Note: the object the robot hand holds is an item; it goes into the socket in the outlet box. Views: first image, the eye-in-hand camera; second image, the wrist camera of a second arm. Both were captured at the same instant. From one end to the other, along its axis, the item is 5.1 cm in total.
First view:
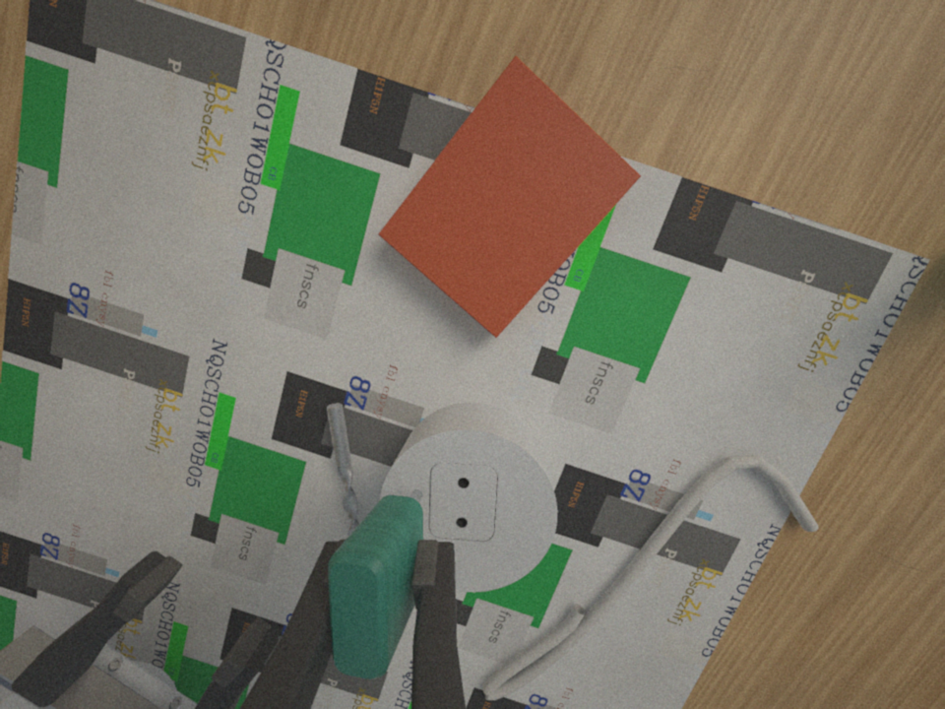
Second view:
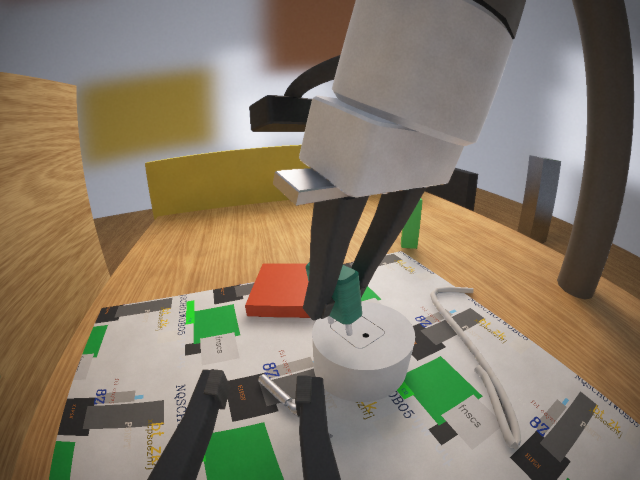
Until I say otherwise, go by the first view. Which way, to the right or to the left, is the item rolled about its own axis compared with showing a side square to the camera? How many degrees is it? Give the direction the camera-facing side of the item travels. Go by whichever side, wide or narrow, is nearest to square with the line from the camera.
Left, 29°
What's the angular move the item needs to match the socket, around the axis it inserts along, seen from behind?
3 degrees clockwise
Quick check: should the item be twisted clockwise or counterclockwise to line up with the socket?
clockwise
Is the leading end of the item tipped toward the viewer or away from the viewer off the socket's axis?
Away
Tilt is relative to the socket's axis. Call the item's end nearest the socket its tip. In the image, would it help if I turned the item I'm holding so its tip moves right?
No
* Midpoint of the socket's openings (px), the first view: [462, 503]
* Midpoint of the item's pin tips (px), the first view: [418, 515]
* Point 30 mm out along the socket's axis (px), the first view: [455, 552]
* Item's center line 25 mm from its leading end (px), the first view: [393, 556]
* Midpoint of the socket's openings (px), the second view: [357, 329]
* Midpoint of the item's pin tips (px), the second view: [340, 328]
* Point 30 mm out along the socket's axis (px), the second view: [359, 297]
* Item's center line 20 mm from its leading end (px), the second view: [336, 306]
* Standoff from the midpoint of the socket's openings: 10.8 mm
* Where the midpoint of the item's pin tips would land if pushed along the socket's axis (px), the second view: [339, 339]
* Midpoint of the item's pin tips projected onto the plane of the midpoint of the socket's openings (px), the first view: [423, 500]
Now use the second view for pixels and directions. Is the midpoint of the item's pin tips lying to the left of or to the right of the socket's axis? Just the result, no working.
Left
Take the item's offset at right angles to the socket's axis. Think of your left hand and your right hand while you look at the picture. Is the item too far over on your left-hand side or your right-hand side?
It's too far over on the left-hand side.
